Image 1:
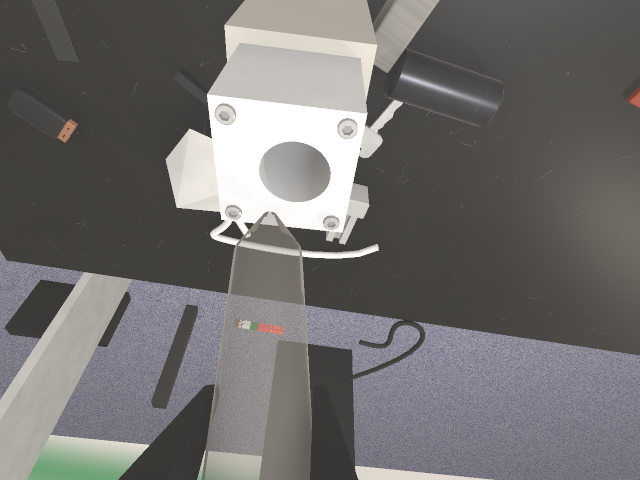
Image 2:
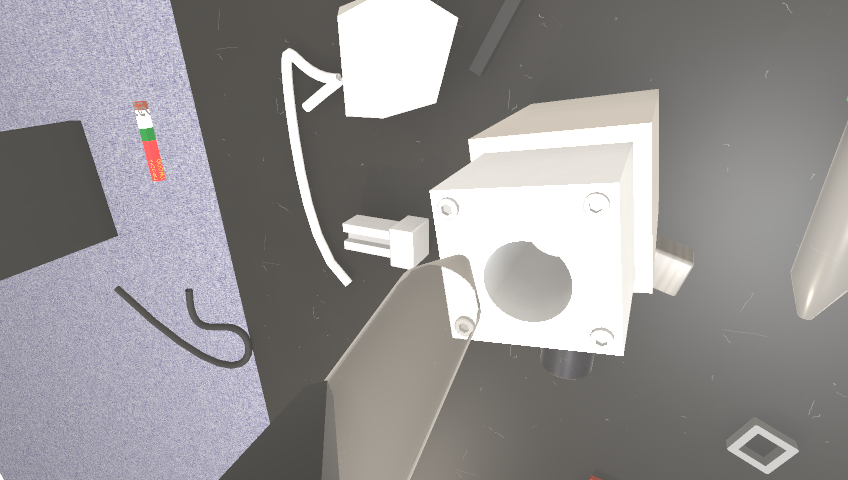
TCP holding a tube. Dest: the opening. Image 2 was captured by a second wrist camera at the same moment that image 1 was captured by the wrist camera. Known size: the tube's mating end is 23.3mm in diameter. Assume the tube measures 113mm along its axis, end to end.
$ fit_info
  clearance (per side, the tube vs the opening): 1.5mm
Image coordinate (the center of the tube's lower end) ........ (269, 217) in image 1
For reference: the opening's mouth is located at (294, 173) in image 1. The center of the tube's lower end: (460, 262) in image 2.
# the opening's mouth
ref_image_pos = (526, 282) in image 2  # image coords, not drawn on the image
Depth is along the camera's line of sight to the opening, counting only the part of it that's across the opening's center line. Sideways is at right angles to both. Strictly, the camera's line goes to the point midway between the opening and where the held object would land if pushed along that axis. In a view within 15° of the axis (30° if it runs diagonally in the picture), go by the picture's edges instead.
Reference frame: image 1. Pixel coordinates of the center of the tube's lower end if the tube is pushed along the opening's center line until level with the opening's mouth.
(271, 208)
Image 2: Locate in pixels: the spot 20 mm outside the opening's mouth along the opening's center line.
(507, 316)
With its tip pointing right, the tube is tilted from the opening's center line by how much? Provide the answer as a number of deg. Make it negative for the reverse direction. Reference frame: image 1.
-6
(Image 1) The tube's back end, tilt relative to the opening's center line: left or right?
Right
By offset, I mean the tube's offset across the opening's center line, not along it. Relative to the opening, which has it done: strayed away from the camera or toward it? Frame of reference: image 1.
away
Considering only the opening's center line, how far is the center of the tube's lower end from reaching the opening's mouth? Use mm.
5.5 mm
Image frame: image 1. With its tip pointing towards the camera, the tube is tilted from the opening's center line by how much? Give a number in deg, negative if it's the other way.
-4
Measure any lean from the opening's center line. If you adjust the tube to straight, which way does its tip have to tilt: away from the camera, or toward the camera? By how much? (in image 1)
Toward the camera, 4 degrees
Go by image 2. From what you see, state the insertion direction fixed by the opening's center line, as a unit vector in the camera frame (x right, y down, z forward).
[0.43, -0.37, 0.83]
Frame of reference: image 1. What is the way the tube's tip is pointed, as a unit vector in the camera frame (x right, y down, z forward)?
[-0.08, -0.67, 0.74]
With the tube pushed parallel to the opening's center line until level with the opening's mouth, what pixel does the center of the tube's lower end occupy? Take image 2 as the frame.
(467, 255)
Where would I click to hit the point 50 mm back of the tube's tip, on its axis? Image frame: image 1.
(265, 326)
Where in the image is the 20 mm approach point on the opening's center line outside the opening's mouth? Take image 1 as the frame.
(289, 209)
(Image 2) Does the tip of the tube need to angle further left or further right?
Further right
